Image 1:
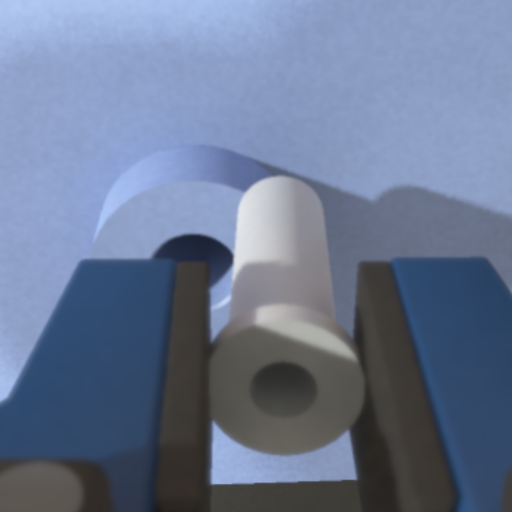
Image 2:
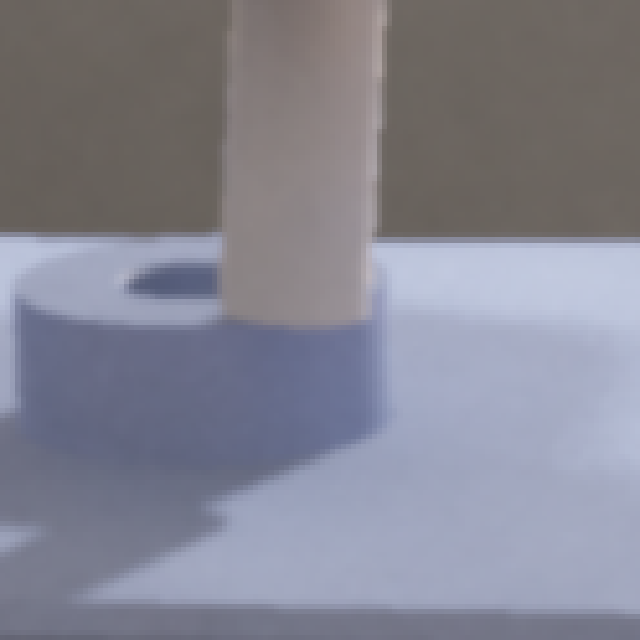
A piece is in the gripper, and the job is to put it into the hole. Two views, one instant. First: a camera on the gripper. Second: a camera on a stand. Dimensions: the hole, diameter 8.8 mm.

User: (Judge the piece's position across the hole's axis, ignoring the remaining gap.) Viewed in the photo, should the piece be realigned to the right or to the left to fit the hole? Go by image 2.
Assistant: Left
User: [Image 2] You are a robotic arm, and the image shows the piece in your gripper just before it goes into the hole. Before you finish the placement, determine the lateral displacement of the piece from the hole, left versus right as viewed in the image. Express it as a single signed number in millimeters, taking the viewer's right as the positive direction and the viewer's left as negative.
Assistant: +5 mm
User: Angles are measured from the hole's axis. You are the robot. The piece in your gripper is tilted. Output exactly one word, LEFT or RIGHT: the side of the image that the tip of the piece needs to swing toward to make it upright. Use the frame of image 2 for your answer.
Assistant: RIGHT
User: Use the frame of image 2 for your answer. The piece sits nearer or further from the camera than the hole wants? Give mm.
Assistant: Nearer, 10 mm.
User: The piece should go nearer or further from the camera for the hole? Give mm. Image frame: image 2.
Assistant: Further, 10 mm.
